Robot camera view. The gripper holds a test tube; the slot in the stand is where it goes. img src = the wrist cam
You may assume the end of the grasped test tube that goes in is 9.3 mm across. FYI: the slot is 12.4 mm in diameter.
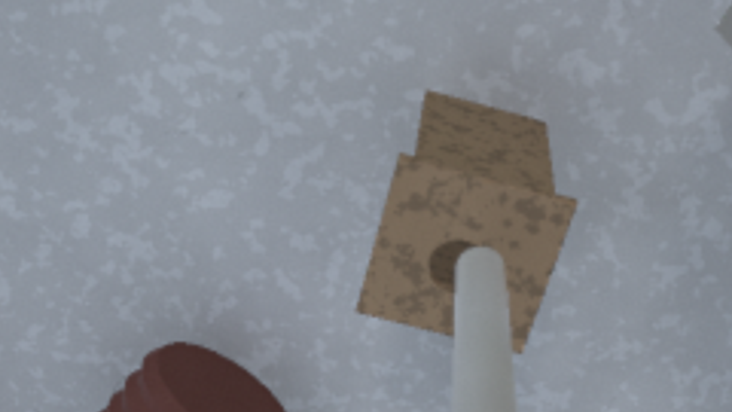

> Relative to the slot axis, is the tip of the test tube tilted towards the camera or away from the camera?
away

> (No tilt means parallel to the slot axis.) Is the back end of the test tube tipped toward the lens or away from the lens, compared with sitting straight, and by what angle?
Toward the lens, 7°

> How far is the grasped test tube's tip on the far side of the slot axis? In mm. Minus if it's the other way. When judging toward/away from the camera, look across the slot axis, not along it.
-6

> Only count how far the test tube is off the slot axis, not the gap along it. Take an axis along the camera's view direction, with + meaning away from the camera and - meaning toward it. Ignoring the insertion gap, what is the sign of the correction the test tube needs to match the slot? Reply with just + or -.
+

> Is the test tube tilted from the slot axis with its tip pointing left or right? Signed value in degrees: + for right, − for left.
-1

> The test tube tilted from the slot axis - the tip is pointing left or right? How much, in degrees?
left, 1°
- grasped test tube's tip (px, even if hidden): [480, 267]
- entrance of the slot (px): [458, 267]
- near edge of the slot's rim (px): [459, 240]
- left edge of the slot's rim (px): [427, 266]
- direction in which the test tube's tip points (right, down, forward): [0.03, -0.32, 0.95]
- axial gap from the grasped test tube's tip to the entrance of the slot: 10 mm
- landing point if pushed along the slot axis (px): [480, 242]
